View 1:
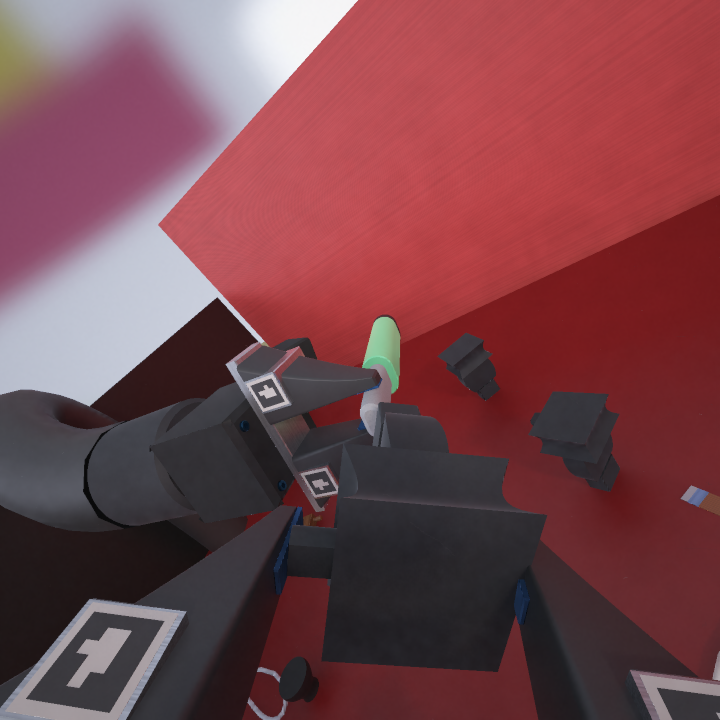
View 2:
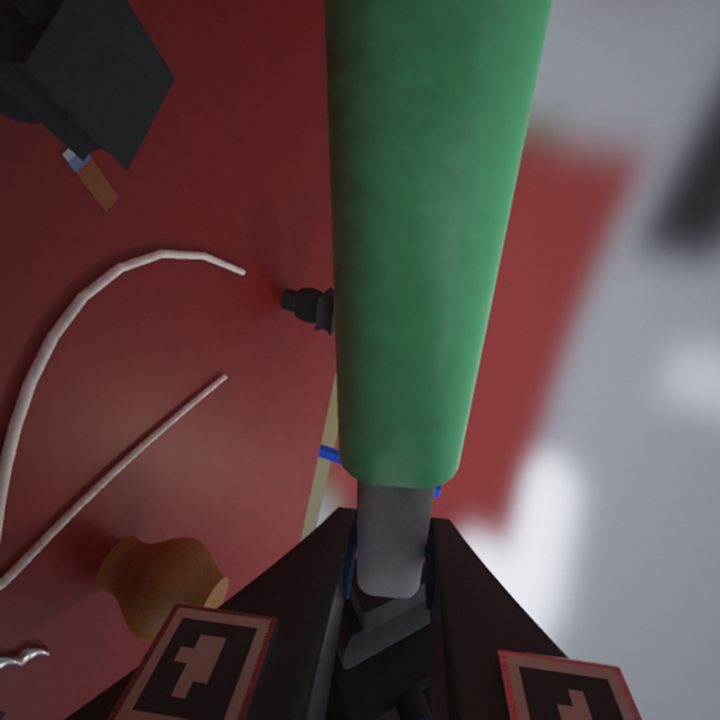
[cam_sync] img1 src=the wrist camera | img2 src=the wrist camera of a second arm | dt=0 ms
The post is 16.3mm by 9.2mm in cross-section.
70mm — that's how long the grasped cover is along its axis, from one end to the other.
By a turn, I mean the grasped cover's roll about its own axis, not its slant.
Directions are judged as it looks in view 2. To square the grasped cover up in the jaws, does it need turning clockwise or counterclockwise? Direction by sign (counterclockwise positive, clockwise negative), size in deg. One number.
-6
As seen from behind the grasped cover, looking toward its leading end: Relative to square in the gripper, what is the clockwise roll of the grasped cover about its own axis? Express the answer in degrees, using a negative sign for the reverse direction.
6
